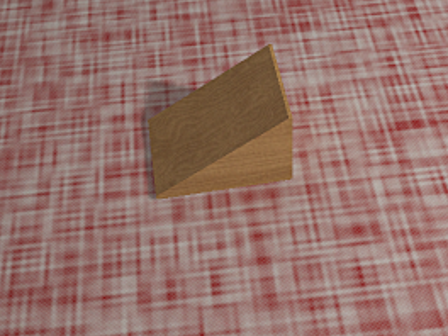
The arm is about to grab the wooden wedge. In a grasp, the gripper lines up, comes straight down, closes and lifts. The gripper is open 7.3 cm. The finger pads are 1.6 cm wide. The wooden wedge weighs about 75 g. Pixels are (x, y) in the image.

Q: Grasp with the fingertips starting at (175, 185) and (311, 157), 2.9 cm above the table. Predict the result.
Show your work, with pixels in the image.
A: Way in: clear.
Between the pads: nothing. They close 0.4 cm to the side of it.
Answer: The fingers miss it, and close on air.
